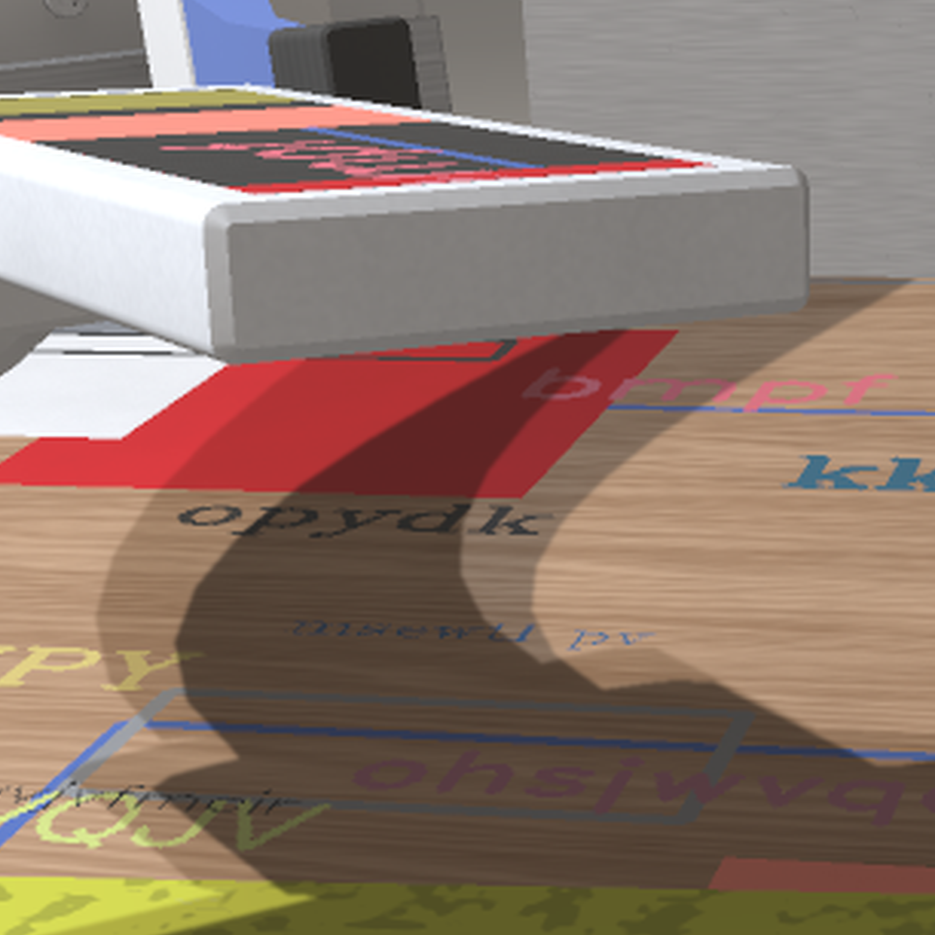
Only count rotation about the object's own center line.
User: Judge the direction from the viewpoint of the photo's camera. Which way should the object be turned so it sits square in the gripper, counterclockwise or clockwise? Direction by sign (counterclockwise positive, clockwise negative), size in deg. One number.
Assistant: 5

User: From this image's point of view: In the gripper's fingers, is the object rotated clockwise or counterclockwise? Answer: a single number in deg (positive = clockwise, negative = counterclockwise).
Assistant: 5

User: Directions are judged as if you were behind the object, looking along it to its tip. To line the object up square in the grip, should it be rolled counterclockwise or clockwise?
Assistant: Clockwise

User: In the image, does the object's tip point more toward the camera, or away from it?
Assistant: Toward
